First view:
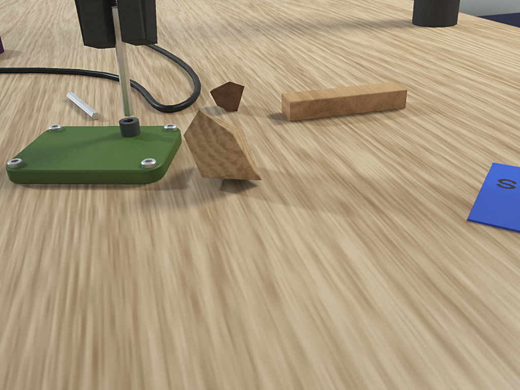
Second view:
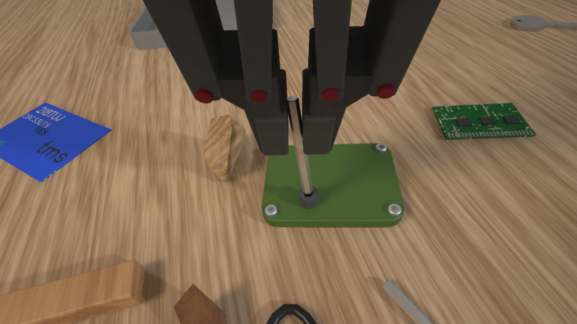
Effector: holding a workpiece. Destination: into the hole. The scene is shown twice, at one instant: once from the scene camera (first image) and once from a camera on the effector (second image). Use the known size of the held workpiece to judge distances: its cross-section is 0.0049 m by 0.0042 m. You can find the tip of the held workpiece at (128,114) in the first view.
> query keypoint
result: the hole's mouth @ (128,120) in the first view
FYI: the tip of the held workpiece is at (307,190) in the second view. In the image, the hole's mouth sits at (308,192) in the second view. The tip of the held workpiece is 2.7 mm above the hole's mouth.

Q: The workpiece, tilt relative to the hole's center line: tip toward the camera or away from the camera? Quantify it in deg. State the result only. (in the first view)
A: Away, 6°
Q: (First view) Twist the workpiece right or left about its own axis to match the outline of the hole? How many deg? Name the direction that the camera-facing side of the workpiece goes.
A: Hard to tell from this view: somewhere between 8° left and 21° right. I'd look again from closer, or from another side.
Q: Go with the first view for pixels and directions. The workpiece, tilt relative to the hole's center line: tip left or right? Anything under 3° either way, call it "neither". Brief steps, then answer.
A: Tip at (128,114)
50 mm back along its center line: (116,8)
If it were straight, that would be at (111,6)
The difference has a component of 4.7 px right
At about 2.36 px/mm, that's 4.7 / 2.36 = 2.0 mm
Its top leans asin(2.0 / 50) = 2° that way, so its tip points left
Answer: neither
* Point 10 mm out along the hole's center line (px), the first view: (125,100)
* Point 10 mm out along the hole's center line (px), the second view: (307,179)
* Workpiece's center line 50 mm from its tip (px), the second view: (292,99)
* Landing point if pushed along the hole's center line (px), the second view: (308,194)
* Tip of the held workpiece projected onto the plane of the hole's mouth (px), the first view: (129,120)
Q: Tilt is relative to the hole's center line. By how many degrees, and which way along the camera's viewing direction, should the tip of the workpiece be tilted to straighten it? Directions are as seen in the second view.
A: 6° away from the camera
